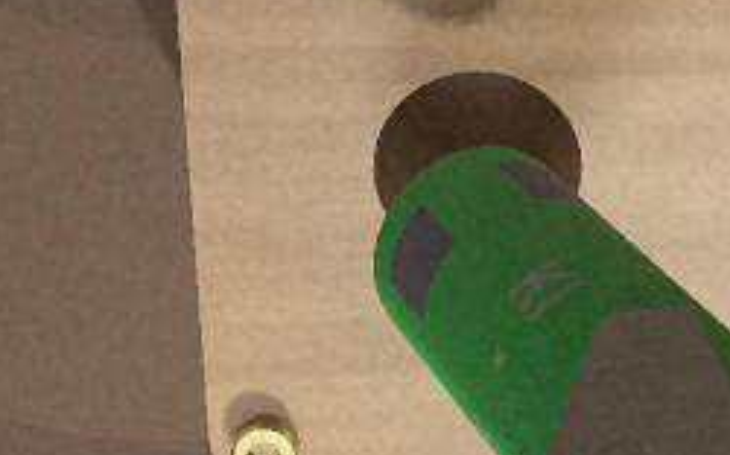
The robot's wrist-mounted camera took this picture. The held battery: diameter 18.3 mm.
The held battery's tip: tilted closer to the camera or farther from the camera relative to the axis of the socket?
Farther

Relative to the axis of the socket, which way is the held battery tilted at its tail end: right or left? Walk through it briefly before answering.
Tip at (472, 245)
20 mm back along its center line: (569, 349)
If it were straight, that would be at (464, 375)
The difference has a component of 104.2 px right
At about 13.05 px/mm, that's 104.2 / 13.05 = 8.0 mm
Its tail end leans asin(8.0 / 20) = 24° that way, so its tip points left
Answer: Right

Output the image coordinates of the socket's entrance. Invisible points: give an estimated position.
(477, 168)

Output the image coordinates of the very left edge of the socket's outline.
(373, 162)

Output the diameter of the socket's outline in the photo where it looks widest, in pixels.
209 px

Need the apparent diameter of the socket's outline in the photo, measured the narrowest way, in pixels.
190 px

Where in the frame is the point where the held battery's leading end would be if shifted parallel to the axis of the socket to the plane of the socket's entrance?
(477, 167)

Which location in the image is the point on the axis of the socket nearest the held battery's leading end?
(472, 246)
